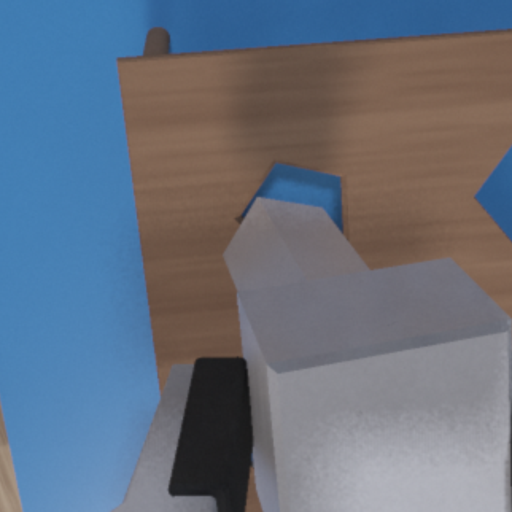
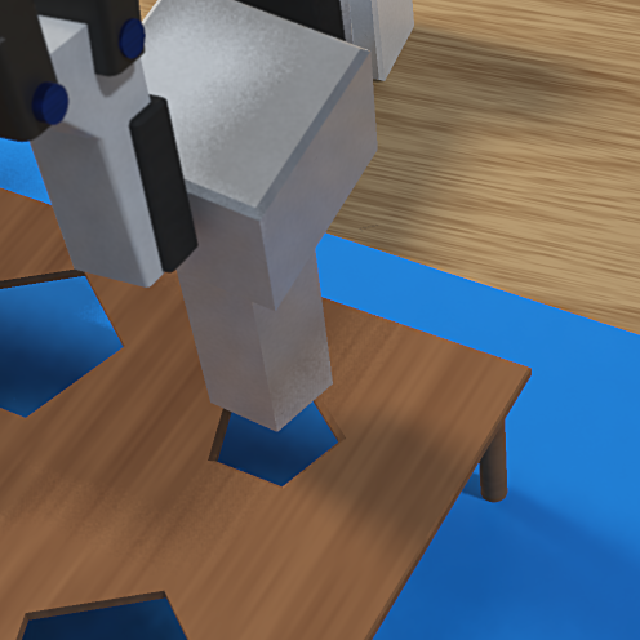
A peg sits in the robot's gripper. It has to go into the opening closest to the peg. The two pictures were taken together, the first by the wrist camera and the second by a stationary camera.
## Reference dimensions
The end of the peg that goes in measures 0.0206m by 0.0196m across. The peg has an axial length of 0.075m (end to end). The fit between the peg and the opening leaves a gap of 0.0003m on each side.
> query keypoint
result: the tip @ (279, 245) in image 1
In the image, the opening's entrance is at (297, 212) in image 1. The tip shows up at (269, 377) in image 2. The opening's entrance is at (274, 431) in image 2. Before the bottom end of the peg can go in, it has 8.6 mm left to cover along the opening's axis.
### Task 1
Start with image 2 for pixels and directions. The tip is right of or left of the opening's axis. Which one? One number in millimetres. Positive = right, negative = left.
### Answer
+0.9
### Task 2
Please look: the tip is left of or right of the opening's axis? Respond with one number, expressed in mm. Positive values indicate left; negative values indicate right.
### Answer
-0.9
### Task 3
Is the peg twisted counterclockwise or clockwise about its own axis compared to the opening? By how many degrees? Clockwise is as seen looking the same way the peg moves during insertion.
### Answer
0 degrees
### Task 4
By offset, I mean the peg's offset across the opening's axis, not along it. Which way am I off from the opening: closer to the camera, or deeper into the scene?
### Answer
Deeper into the scene.
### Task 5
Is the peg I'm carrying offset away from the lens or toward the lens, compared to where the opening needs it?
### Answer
It's offset away from the lens.
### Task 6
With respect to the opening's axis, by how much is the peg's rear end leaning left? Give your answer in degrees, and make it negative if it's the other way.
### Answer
0
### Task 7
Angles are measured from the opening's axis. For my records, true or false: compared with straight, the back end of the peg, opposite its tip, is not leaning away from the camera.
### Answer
True
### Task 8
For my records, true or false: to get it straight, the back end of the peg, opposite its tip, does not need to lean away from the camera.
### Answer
False
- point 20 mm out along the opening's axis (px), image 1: (306, 261)
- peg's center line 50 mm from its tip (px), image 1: (347, 365)
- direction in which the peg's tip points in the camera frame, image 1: [-0.26, -0.25, 0.93]
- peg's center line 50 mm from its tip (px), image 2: (235, 201)
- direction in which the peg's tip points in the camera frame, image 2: [0.04, 0.49, 0.87]
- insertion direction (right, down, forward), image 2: [0.08, 0.63, 0.77]
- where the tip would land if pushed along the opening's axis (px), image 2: (275, 409)
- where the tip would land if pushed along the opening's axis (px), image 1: (276, 225)
